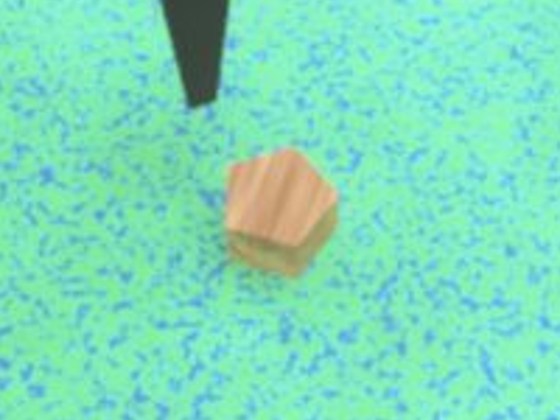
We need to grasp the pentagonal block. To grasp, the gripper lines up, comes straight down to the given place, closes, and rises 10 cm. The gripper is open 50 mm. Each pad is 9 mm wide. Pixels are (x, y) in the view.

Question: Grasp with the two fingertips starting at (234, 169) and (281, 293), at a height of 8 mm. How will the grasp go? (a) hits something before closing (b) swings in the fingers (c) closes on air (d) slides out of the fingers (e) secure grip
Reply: e
